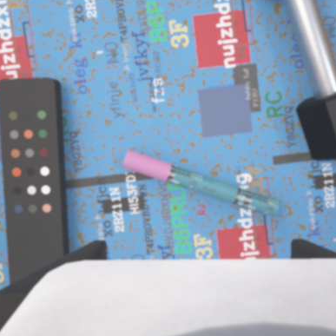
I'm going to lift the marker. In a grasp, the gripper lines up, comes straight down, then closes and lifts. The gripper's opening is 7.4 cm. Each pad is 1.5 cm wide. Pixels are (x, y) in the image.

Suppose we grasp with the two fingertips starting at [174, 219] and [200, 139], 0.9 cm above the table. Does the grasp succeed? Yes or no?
Yes
